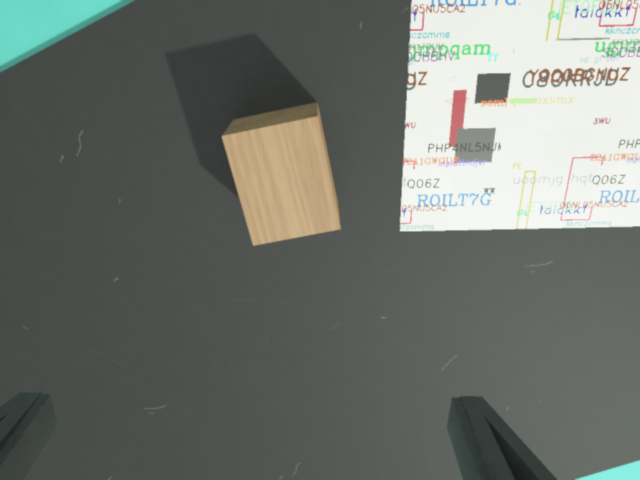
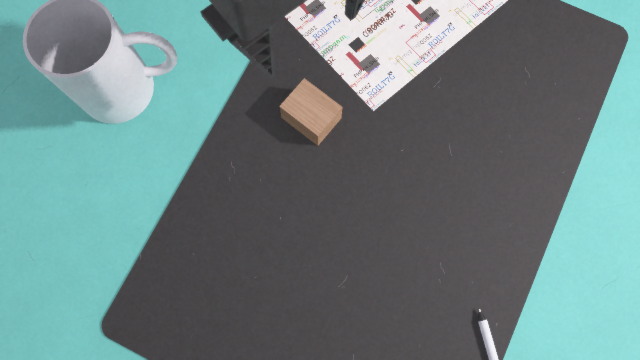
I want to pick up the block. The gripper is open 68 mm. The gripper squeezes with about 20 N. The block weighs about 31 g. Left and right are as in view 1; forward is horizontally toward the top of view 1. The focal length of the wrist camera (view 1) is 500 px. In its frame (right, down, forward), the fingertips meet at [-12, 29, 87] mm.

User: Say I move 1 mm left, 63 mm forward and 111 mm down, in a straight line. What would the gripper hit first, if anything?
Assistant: Nothing

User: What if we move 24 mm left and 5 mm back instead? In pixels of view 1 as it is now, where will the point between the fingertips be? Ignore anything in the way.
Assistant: [118, 434]
